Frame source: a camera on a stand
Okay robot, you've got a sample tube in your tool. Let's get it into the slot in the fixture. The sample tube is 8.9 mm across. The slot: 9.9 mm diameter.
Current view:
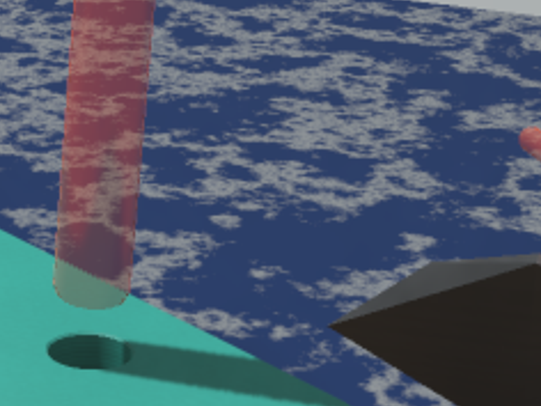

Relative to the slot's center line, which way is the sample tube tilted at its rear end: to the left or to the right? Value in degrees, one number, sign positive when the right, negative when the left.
3.4

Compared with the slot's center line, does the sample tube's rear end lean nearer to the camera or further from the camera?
nearer

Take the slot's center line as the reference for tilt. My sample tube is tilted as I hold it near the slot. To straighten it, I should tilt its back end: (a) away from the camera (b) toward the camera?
a
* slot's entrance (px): [89, 350]
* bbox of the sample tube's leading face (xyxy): [56, 278, 125, 309]
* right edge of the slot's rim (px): [132, 351]
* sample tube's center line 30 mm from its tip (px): [110, 46]
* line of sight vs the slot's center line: 65.4 deg
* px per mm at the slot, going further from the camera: 3.7
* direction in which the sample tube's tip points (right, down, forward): [-0.05, 0.97, 0.25]
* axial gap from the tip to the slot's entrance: 7.3 mm
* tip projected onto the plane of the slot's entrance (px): [90, 352]
